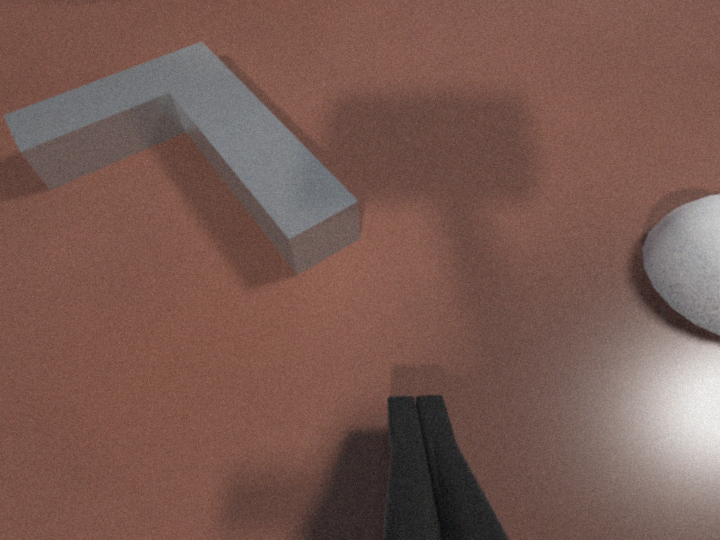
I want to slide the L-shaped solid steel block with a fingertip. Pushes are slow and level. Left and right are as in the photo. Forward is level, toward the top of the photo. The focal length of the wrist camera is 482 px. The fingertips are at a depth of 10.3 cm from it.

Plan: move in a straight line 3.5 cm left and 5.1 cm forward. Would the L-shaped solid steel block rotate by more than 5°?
No

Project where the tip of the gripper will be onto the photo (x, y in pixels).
(276, 229)
